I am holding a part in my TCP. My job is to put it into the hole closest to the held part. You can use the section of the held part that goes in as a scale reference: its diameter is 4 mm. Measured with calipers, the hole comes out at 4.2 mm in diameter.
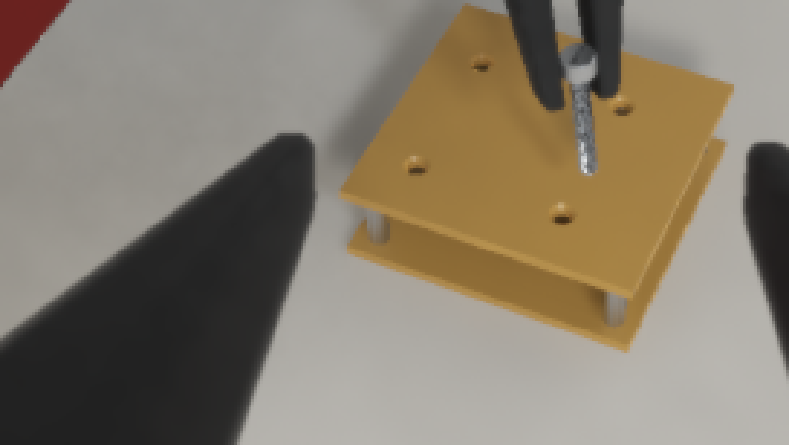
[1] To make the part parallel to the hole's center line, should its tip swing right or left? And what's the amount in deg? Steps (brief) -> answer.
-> Tip at [588, 169]
30 mm back along its center line: [577, 59]
If it were straight, that would be at [593, 67]
The difference has a component of 15.6 px left
At about 5.18 px/mm, that's 15.6 / 5.18 = 3.0 mm
Its tail end leans asin(3.0 / 30) = 6° that way, so its tip points right
Answer: 6 degrees left
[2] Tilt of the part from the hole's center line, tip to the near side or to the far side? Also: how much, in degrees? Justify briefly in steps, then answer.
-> If it were straight, the part would be seen about 41° from end-on
It's seen about 46° from end-on
Its tail end leans 46 - 41 = 5° to the far side, so its tip points to the near side
Answer: 5 degrees to the near side
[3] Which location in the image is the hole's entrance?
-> [562, 214]
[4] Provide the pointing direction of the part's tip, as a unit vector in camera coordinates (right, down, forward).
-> [0.10, 0.70, 0.70]
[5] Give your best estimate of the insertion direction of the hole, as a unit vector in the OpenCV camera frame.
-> [0.00, 0.65, 0.76]
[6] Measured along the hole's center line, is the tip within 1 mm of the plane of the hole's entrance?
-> No
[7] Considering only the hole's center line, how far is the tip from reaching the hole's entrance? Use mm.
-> 12.6 mm
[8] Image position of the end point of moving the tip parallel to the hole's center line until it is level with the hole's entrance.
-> [587, 208]
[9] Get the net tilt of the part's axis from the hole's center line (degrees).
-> 7
